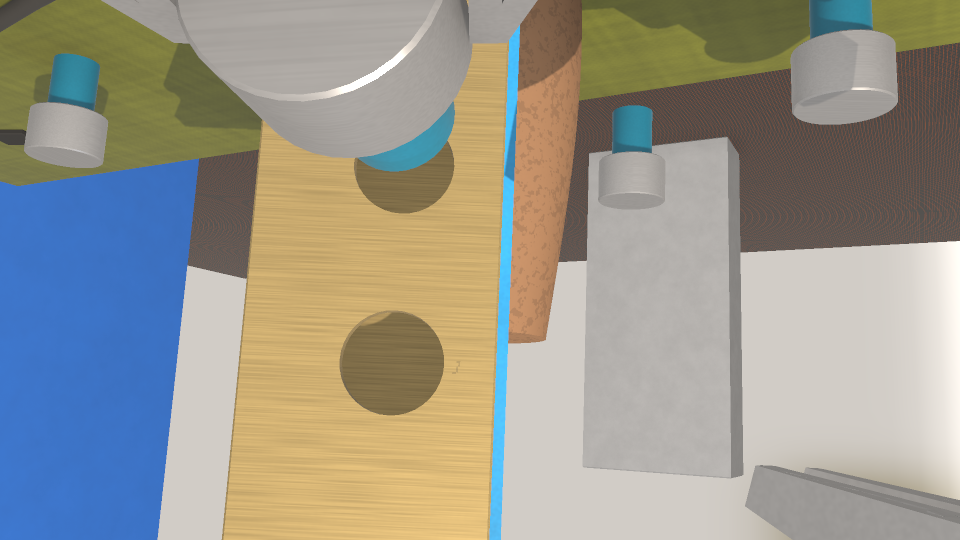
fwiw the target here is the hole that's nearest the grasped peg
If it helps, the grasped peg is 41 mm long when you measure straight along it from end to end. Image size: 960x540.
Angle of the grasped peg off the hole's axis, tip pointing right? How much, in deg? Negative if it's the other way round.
7

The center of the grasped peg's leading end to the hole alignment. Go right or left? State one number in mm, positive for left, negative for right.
1.0

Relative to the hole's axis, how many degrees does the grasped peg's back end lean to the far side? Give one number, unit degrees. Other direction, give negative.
3

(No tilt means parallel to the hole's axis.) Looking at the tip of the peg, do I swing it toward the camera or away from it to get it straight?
Away
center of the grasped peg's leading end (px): (397, 115)
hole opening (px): (404, 164)
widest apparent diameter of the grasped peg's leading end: 116 px
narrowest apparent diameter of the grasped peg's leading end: 107 px
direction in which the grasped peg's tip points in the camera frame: [0.12, 0.19, 0.97]
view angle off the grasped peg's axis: 25°
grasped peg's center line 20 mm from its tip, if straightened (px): (382, 58)
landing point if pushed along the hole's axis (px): (409, 162)
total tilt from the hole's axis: 7°
